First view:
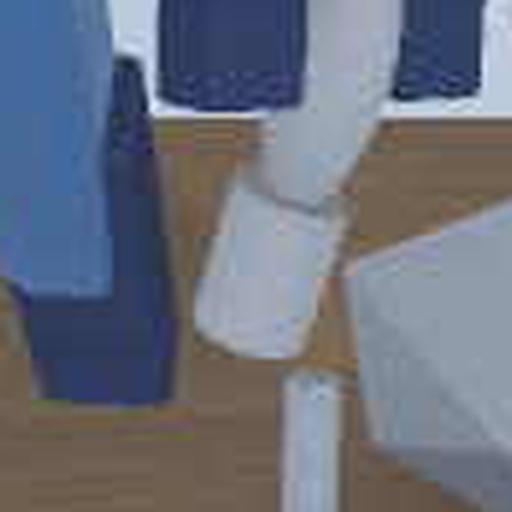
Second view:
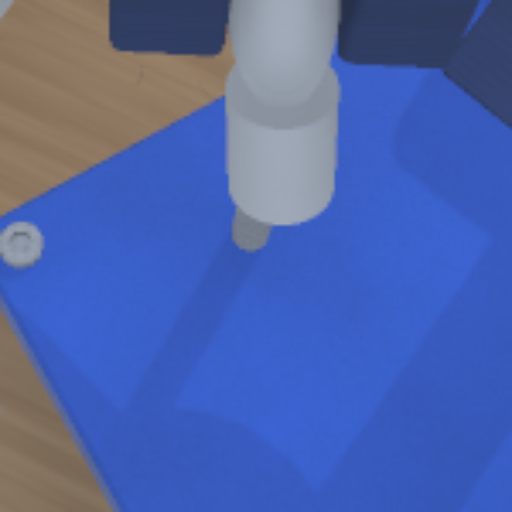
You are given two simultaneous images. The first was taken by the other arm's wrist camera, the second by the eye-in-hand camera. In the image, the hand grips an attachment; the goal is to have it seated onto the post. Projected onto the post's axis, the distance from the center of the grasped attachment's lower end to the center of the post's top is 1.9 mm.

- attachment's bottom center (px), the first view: x=247, y=330
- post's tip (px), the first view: x=313, y=376
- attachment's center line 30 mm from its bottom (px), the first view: x=345, y=36
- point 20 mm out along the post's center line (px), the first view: x=320, y=157
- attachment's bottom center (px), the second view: x=281, y=184
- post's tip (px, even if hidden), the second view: x=285, y=98
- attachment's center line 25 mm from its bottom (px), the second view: x=283, y=13
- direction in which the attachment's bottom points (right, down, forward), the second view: [0.06, 0.73, 0.68]
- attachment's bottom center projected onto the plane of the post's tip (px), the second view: x=279, y=190
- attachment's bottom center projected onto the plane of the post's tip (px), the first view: x=247, y=349
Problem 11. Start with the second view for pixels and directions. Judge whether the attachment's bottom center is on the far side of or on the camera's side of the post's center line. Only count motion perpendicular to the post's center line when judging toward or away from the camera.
camera's side
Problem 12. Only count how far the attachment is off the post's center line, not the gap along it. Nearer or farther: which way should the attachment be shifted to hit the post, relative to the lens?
Farther
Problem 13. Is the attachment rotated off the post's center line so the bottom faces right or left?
right
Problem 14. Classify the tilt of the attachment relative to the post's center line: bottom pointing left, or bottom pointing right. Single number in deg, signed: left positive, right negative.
-9.7
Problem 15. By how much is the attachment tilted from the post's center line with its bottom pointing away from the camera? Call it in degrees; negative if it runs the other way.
-16.6
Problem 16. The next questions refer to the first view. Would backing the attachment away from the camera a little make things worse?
Yes
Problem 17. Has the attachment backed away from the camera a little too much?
Yes
